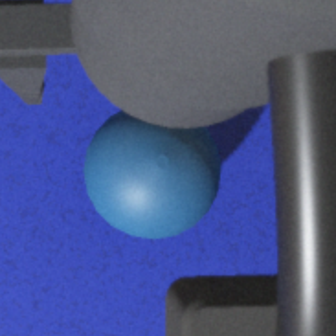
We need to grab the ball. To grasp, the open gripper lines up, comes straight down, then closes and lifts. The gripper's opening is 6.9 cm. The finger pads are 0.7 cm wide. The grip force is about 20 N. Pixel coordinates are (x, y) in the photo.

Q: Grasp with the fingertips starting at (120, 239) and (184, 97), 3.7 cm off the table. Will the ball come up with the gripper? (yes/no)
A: yes
